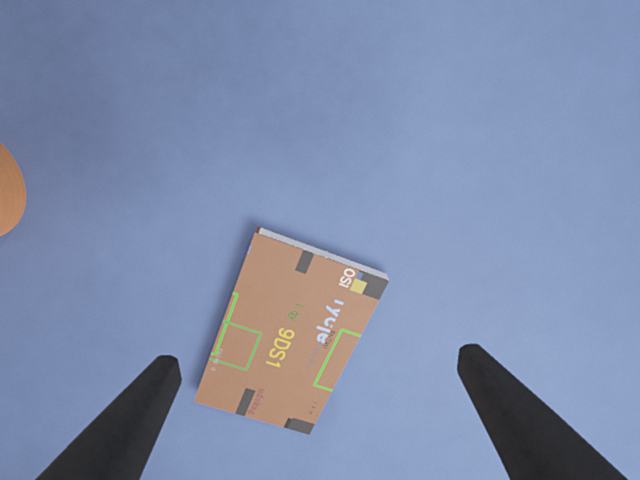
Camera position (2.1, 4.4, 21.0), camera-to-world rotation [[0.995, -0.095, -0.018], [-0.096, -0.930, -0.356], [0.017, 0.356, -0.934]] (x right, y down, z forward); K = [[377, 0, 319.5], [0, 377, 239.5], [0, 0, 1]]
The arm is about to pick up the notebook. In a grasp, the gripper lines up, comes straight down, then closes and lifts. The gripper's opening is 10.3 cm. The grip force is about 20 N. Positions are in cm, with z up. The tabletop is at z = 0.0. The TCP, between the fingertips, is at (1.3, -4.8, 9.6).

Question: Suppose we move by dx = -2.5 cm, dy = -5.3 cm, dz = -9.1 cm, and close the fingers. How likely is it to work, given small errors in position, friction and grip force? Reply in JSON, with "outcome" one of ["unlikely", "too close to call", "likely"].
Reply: {"outcome": "likely"}

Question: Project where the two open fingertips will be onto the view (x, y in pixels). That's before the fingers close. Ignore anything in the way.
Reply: (206, 344) and (365, 338)
